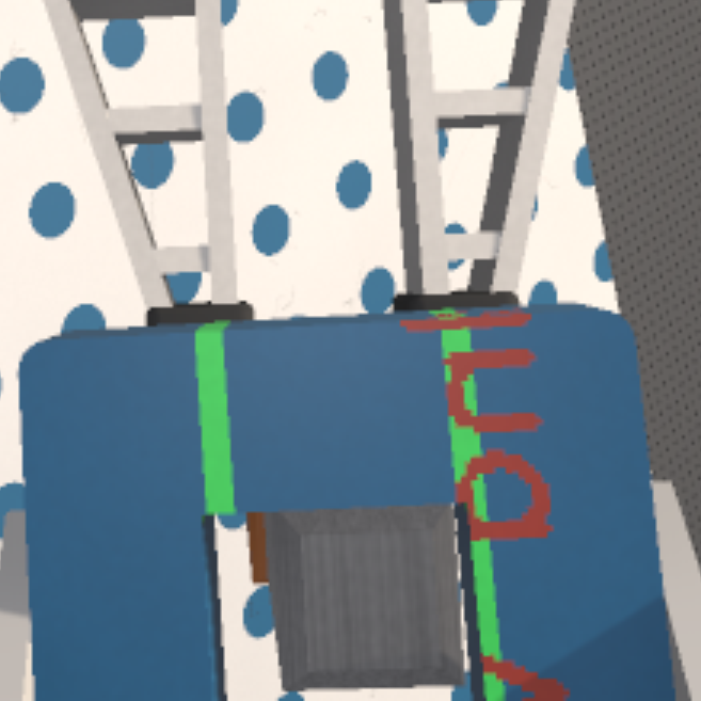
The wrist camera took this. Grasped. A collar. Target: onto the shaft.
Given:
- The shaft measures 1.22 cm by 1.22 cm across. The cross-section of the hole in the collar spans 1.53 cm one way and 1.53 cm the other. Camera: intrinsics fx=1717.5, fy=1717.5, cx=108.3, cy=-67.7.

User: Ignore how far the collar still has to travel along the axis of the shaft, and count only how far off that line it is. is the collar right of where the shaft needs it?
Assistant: no

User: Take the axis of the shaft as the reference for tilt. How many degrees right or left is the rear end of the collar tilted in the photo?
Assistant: 2° left.

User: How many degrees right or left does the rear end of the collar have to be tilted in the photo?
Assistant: 2° right.

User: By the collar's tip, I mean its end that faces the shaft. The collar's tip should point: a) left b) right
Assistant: a

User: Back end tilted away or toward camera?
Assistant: toward

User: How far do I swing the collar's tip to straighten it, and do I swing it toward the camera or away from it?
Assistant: 4°, toward the camera

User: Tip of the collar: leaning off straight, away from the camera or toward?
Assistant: Away

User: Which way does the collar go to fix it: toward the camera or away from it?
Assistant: Away from the camera, 2 mm.
